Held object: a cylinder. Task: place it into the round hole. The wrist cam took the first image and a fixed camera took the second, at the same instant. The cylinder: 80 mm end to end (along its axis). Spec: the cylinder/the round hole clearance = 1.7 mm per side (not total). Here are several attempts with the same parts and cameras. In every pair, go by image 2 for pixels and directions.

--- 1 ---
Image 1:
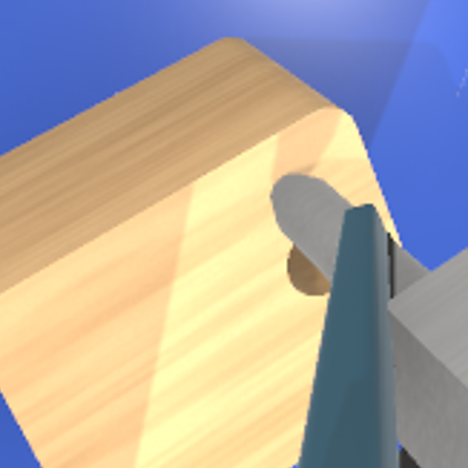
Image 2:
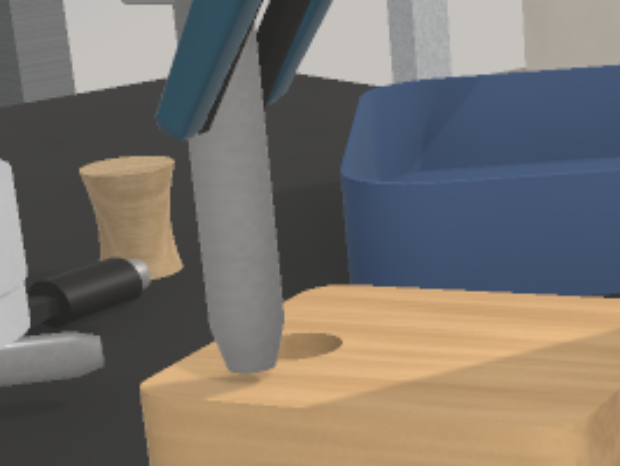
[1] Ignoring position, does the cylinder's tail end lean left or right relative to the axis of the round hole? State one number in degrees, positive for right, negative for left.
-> 0

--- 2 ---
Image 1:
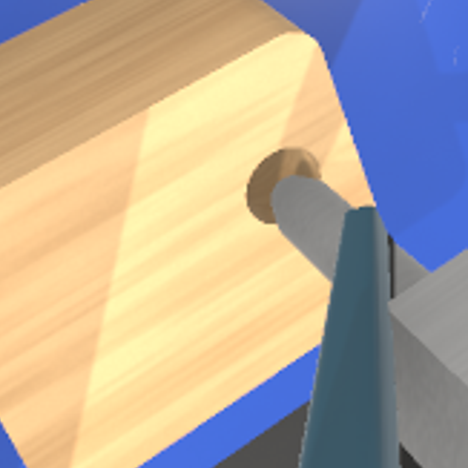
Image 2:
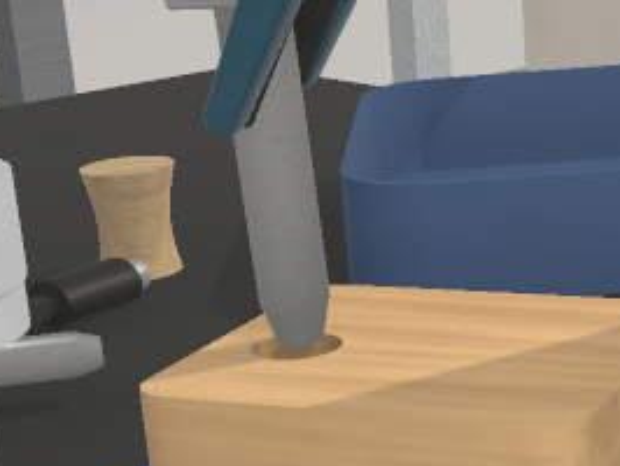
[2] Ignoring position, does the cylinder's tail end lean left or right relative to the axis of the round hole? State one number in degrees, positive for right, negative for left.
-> -3

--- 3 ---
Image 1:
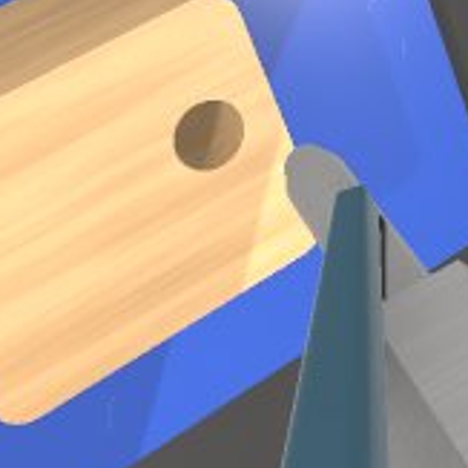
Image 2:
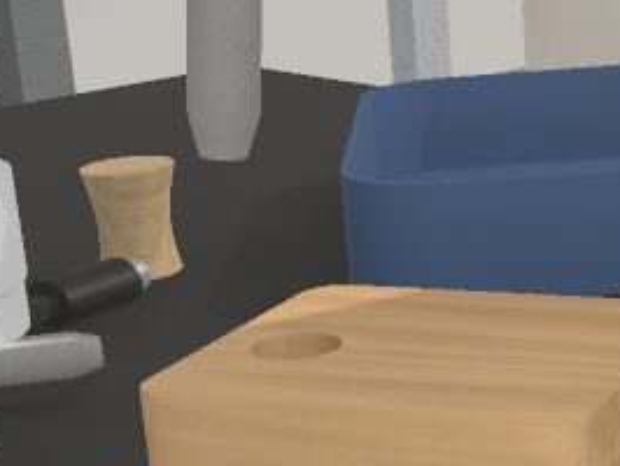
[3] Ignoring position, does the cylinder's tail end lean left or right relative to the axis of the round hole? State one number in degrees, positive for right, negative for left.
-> +7

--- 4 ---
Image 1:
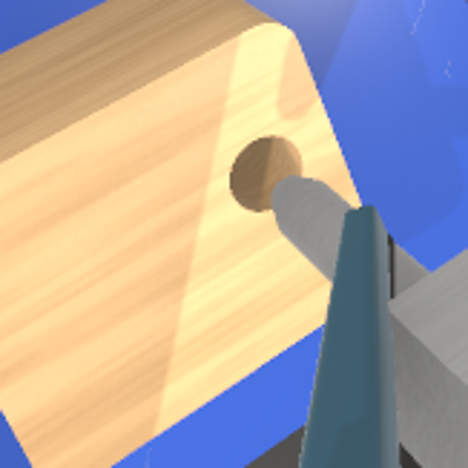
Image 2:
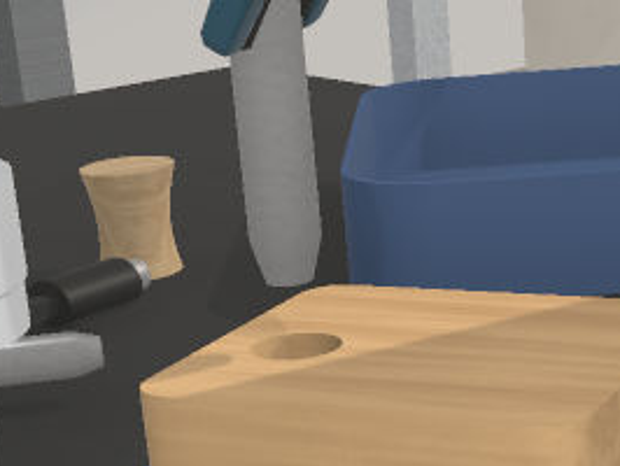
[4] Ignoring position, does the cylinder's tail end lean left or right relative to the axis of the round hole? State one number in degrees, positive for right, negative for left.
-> 0
